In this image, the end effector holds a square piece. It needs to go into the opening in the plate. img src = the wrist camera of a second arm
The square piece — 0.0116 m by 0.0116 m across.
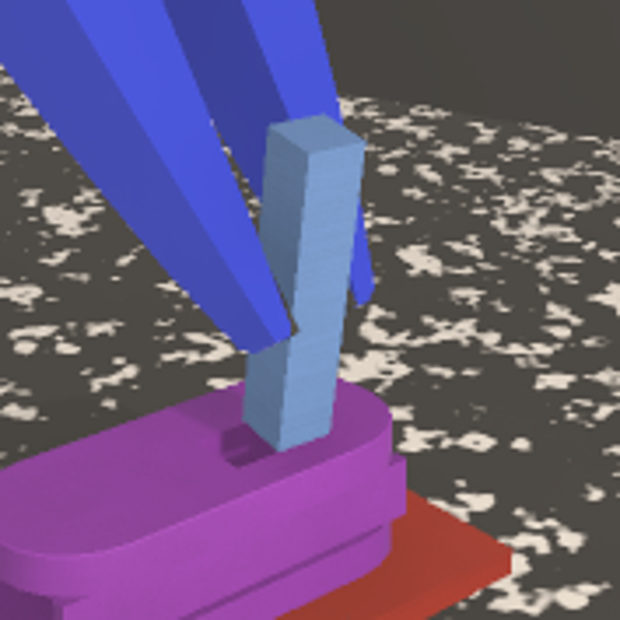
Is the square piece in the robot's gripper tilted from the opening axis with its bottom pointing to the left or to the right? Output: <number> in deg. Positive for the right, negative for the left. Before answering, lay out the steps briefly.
Bottom at [285, 426]
50 mm back along its center line: [311, 184]
If it were straight, that would be at [279, 169]
The difference has a component of 30.8 px to the right
At about 5.91 px/mm, that's 30.8 / 5.91 = 5.2 mm
Its upper end leans asin(5.2 / 50) = 6° that way, so its bottom points to the left
Answer: -6
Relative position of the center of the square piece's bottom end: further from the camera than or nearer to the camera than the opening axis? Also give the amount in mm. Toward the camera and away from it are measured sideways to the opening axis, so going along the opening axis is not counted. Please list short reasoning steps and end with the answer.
Bottom at [285, 426], opening at [245, 443]
Gap along the axis ≈ 2.7 mm
Pushed straight in, it lands at [286, 439]
Its miss has a component of 2.5 px further from the camera
Scale that way ≈ 2.58 px/mm
Offset = 2.5 / 2.58 = 1.0 mm
Answer: Further, 1.0 mm
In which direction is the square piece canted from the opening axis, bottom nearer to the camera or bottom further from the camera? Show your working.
If it were straight, the square piece would be seen about 62° from end-on
It's seen about 55° from end-on
Its upper end leans 62 - 55 = 7° nearer to the camera, so its bottom points further from the camera
Answer: Further
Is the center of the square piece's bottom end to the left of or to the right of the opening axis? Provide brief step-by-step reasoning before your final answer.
Bottom at [285, 426], opening at [245, 443]
Gap along the axis ≈ 2.7 mm
Pushed straight in, it lands at [286, 439]
Its miss has a component of 41.1 px to the right
Scale that way ≈ 5.41 px/mm
Offset = 41.1 / 5.41 = 7.6 mm
Answer: Right
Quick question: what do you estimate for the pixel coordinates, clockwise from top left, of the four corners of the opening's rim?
[195, 441], [252, 420], [295, 445], [237, 468]
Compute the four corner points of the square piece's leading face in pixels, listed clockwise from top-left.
[242, 419], [293, 402], [329, 433], [278, 452]
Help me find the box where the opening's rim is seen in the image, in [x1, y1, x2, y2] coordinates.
[195, 420, 295, 468]
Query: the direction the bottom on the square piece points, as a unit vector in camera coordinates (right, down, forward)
[-0.13, 0.83, 0.54]
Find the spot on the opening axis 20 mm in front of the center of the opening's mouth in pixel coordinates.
[241, 345]
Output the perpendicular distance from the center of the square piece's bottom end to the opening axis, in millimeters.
7.7 mm
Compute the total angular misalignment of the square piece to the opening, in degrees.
10°
